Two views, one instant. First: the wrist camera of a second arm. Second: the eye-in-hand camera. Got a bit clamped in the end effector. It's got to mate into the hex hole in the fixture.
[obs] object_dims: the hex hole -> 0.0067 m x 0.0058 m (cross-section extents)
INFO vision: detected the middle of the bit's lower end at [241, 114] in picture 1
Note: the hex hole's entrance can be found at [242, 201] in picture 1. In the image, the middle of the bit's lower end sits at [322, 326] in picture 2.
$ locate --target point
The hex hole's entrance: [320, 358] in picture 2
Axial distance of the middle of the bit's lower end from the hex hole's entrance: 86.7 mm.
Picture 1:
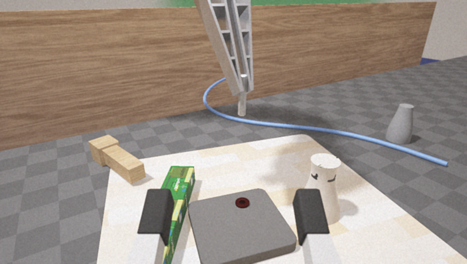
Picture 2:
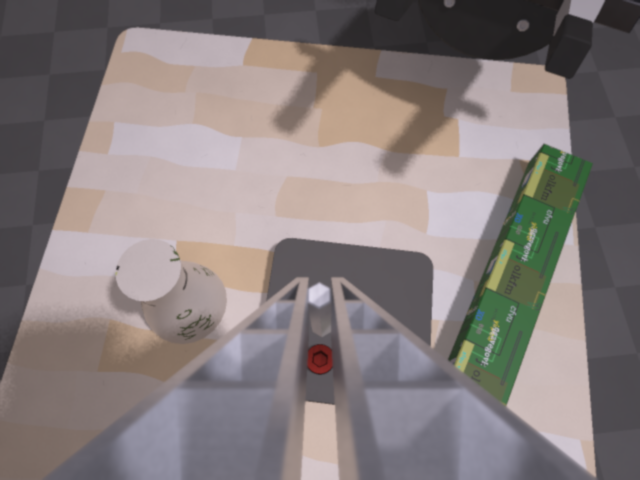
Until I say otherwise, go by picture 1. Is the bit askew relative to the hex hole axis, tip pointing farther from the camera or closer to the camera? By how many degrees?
Farther, 1°
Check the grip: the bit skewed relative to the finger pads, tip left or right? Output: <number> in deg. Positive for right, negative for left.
-1
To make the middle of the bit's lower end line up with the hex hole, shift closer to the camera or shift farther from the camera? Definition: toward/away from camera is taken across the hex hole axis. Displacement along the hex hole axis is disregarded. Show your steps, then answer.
Tip at [241, 114], hex hole at [242, 201]
Gap along the axis ≈ 86.7 mm
Pushed straight in, it lands at [241, 200]
Its miss has a component of 0.7 px farther from the camera
Scale that way ≈ 0.7 px/mm
Offset = 0.7 / 0.7 = 1.0 mm
Answer: Closer
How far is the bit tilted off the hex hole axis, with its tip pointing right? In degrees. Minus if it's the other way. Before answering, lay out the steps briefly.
Tip at [241, 114]
30 mm back along its center line: [243, 78]
If it were straight, that would be at [241, 78]
The difference has a component of 1.3 px right
At about 1.32 px/mm, that's 1.3 / 1.32 = 1.0 mm
Its back end leans asin(1.0 / 30) = 2° that way, so its tip points left
Answer: -2
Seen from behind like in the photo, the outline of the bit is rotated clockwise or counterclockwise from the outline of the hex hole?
counterclockwise
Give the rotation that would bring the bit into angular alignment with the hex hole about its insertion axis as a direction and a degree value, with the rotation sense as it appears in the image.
clockwise 7 deg
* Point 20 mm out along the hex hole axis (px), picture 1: [242, 183]
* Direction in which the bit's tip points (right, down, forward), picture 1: [-0.02, 0.90, 0.44]
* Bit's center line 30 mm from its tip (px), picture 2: [319, 297]
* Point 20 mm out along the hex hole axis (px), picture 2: [320, 352]
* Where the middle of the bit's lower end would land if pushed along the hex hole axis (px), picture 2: [321, 362]
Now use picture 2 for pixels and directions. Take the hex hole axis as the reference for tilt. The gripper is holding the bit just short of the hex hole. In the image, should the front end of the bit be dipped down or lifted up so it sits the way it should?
up
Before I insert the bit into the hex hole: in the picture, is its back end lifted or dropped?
Lifted
